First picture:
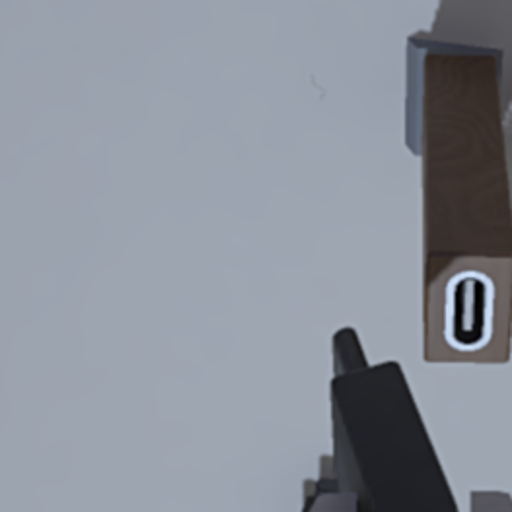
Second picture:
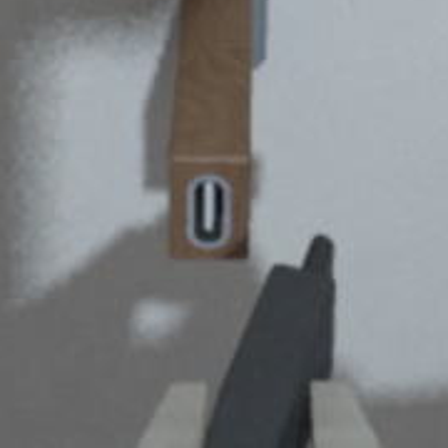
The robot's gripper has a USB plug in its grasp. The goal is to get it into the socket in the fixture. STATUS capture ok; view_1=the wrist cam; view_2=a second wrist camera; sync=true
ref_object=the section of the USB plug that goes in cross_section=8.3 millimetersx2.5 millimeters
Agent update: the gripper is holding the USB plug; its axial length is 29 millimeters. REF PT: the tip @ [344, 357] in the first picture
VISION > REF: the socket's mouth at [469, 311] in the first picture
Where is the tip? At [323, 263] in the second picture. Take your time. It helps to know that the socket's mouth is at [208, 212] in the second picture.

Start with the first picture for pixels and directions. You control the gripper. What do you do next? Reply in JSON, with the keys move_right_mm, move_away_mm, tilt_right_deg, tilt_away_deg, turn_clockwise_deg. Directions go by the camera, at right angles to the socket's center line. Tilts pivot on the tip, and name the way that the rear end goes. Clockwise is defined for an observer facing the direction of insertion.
{"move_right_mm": 12.4, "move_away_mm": 0.6, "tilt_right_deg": -18, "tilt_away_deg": -1, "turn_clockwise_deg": 2}

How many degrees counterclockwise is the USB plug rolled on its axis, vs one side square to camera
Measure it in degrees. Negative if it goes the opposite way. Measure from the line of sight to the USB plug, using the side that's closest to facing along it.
-12
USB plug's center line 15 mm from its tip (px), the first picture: [390, 485]
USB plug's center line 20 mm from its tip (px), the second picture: [264, 422]
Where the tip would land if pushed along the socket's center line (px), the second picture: [320, 216]
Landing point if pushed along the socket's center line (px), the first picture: [347, 306]
